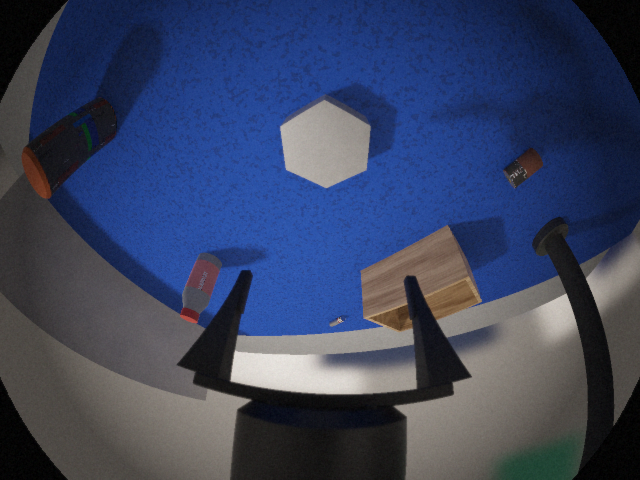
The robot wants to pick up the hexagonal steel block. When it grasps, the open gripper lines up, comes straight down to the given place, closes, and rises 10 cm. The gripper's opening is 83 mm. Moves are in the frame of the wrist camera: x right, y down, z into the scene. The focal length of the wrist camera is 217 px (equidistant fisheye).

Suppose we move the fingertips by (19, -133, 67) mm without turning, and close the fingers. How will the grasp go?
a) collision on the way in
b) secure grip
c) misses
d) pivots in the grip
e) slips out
a

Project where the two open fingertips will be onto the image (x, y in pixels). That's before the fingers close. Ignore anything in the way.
(300, 117) and (388, 120)

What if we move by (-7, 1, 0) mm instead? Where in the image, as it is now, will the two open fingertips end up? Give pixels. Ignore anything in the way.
(240, 273) and (392, 279)

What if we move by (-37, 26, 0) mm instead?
(199, 312) and (337, 327)
